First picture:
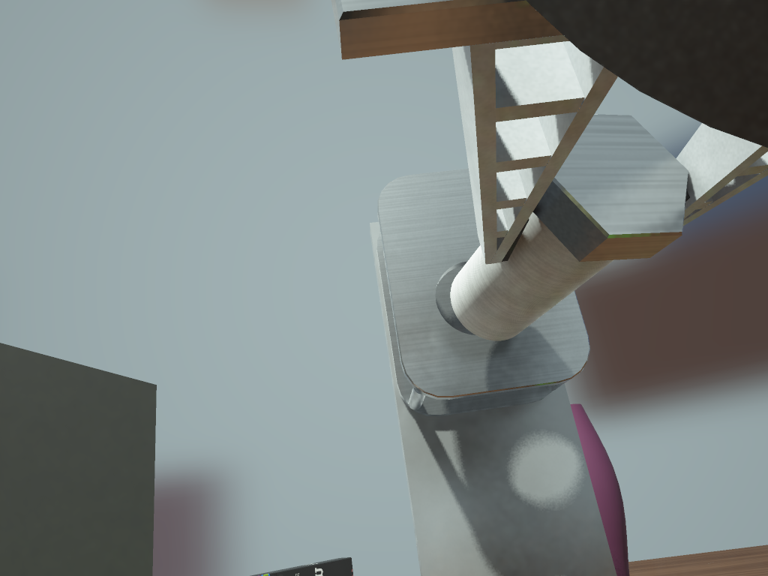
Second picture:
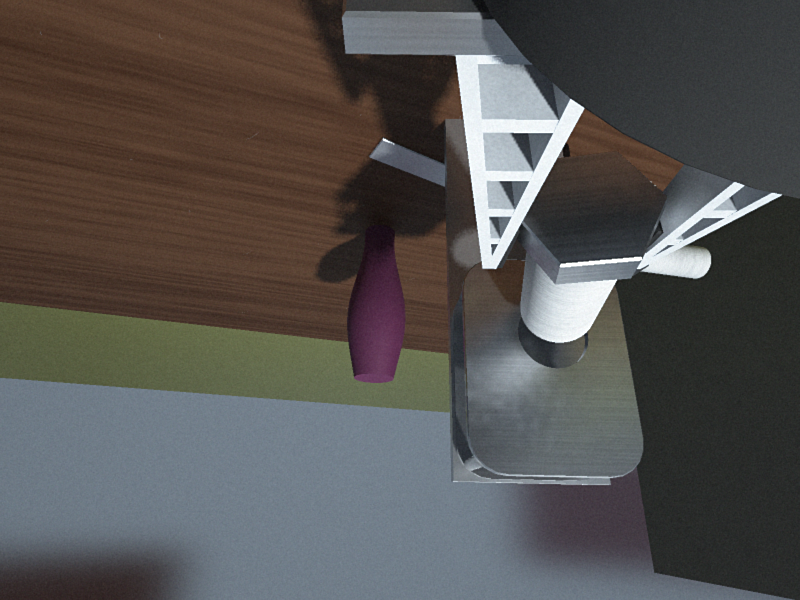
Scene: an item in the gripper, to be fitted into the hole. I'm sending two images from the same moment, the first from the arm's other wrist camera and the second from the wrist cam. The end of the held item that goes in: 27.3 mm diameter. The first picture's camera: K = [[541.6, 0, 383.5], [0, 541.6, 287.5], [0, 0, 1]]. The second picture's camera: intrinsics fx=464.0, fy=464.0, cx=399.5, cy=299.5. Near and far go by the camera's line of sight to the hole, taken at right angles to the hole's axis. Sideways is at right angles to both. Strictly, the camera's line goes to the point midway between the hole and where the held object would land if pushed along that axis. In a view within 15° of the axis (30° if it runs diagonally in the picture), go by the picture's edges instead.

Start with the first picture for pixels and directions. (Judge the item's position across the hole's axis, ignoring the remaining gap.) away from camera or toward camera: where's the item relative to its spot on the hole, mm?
toward camera, 4.2 mm

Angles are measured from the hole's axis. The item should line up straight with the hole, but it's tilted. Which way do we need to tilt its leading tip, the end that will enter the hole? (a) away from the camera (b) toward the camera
a

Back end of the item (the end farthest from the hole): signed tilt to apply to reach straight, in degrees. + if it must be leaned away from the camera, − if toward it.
-8°

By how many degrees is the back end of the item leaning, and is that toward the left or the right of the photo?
9°, toward the right.

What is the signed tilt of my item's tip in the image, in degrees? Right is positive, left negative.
-9°

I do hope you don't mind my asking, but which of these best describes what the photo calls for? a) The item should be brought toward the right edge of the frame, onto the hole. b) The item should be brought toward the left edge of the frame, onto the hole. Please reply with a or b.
b

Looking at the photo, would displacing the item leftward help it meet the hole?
Yes

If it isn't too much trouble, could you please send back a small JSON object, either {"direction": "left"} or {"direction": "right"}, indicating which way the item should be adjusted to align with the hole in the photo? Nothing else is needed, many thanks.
{"direction": "left"}
